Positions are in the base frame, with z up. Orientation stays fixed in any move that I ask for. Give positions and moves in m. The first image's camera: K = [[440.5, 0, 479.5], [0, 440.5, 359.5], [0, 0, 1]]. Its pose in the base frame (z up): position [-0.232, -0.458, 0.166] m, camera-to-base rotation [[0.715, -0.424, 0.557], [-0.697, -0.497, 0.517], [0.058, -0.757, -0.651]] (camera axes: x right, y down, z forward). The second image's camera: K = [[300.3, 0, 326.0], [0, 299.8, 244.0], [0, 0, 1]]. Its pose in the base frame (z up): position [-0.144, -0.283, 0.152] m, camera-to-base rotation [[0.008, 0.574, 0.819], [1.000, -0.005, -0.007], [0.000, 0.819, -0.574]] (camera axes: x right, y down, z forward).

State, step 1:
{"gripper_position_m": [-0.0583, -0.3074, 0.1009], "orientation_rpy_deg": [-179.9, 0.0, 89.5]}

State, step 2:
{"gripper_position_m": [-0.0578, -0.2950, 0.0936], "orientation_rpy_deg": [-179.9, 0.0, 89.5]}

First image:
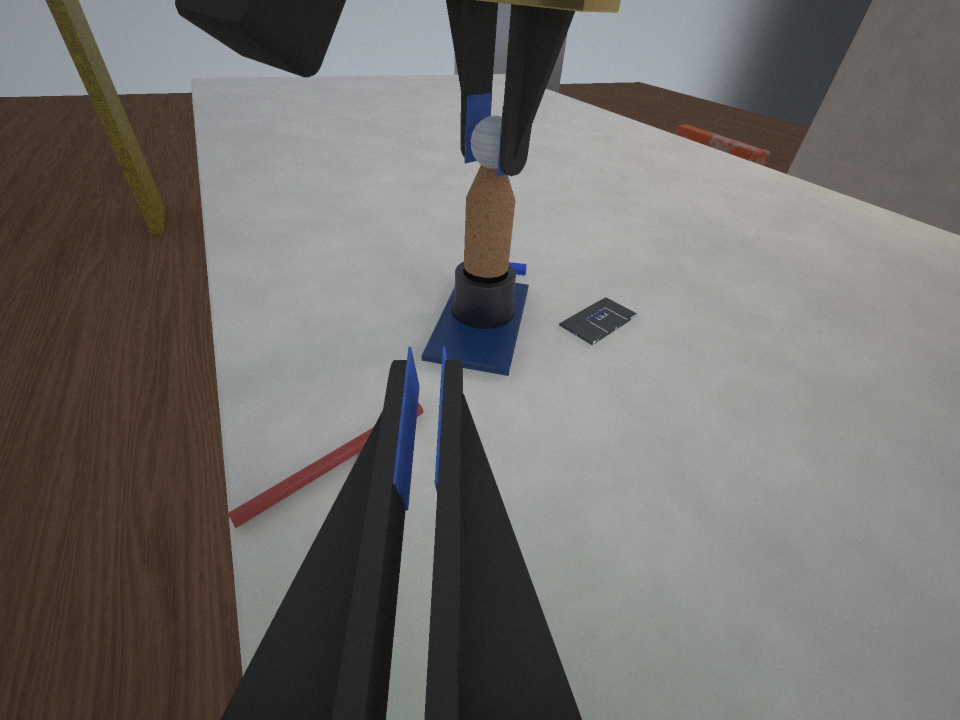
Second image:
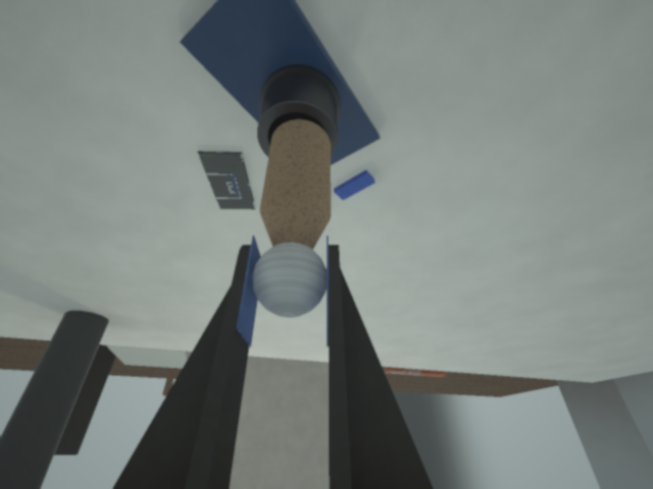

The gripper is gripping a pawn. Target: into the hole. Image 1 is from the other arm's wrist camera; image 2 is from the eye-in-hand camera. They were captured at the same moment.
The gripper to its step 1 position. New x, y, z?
[-0.0583, -0.3074, 0.1009]
